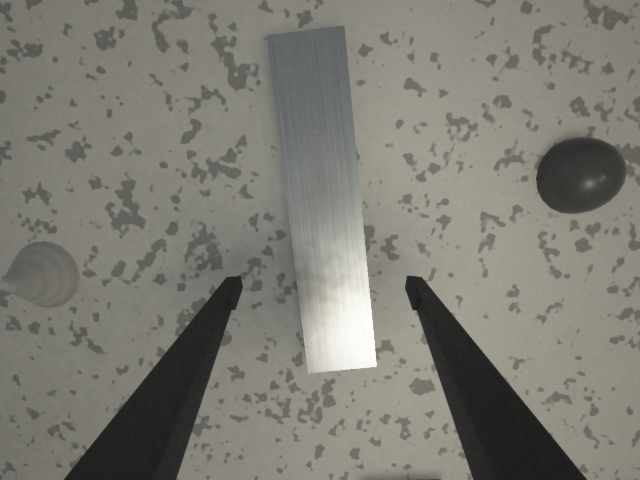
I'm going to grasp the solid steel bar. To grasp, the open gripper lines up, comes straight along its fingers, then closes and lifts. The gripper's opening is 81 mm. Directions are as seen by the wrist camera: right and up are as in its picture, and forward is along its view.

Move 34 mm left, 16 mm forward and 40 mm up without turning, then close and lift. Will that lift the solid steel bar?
No.

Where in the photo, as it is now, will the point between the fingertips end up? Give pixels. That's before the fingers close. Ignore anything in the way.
(260, 204)

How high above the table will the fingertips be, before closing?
7 mm
